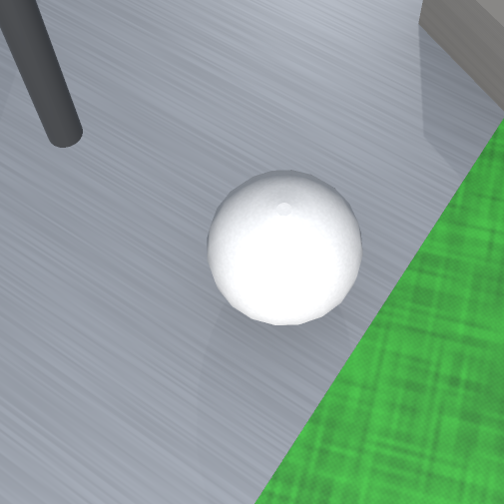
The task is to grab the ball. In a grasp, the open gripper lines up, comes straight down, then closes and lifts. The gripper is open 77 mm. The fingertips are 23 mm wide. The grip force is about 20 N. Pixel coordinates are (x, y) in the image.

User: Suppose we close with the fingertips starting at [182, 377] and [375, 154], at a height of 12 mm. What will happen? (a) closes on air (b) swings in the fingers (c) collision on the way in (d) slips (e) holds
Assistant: e
